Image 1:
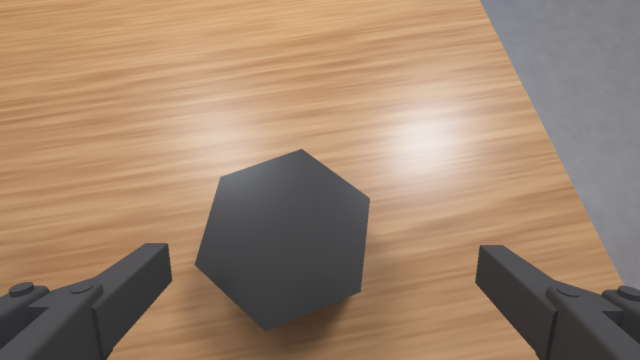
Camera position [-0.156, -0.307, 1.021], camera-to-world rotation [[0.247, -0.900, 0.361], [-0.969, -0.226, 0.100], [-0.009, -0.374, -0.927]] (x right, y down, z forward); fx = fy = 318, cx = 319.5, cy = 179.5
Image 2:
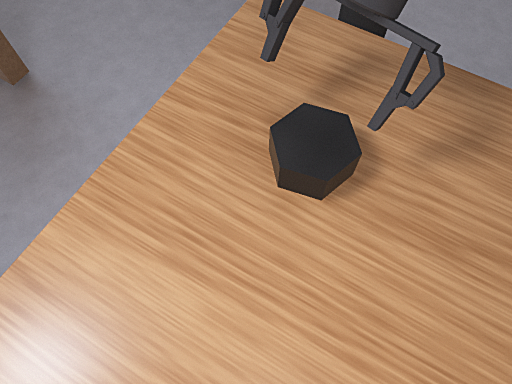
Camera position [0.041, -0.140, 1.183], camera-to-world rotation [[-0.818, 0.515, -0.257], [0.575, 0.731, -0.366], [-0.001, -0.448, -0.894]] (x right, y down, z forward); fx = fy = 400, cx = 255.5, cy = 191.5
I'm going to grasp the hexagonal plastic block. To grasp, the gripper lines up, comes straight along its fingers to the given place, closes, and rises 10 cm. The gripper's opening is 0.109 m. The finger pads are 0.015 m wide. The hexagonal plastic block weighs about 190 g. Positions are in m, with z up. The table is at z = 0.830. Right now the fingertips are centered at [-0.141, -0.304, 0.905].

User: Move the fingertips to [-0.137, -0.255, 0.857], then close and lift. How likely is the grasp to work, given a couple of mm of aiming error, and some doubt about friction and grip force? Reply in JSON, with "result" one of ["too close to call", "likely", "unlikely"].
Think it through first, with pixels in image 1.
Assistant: Open fingertips: [128, 243] and [338, 245]
Their height above the table: 0.027 m
Way in: a finger hits the hexagonal plastic block at [357, 279].
Answer: {"result": "unlikely"}
